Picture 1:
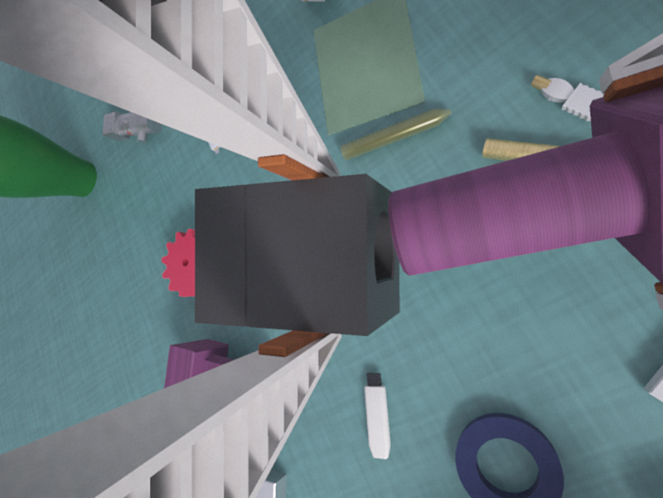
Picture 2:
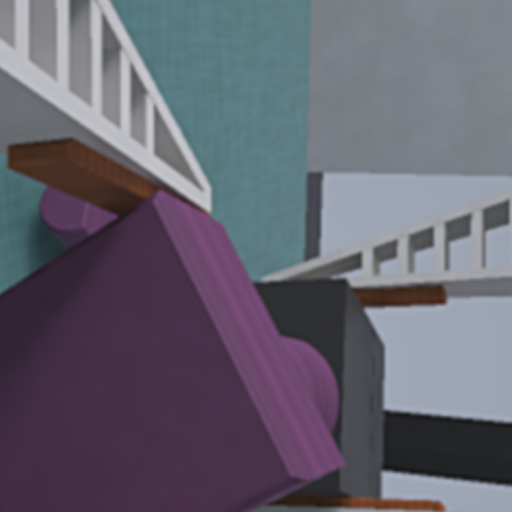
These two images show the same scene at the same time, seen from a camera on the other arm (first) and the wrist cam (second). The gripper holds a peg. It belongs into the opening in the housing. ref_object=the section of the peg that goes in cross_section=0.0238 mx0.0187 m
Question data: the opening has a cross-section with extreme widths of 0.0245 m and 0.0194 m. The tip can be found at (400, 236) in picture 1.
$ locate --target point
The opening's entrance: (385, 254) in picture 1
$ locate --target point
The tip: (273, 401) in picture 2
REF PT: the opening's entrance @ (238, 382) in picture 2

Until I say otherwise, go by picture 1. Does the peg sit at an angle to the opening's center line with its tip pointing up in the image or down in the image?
Down
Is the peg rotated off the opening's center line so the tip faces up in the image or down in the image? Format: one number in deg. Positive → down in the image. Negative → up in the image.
+11
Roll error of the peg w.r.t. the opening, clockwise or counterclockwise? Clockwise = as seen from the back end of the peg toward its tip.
Counterclockwise
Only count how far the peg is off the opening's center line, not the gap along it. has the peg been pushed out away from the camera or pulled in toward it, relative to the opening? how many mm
pulled in toward the camera, 8 mm
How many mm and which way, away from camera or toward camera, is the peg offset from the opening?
8 mm toward the camera.
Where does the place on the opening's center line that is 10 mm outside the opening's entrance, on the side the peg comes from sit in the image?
(420, 254)
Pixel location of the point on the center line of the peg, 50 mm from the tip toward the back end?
(625, 185)
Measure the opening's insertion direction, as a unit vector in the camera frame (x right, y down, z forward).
[-0.93, 0.01, 0.37]
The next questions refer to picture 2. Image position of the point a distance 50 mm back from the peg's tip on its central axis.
(170, 404)
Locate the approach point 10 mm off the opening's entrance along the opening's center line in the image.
(223, 370)
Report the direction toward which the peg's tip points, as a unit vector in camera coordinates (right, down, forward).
[0.35, 0.00, 0.93]
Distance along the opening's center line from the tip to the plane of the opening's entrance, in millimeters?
6 mm
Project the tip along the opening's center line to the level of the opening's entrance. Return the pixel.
(281, 407)
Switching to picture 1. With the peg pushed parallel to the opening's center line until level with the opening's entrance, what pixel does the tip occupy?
(378, 236)
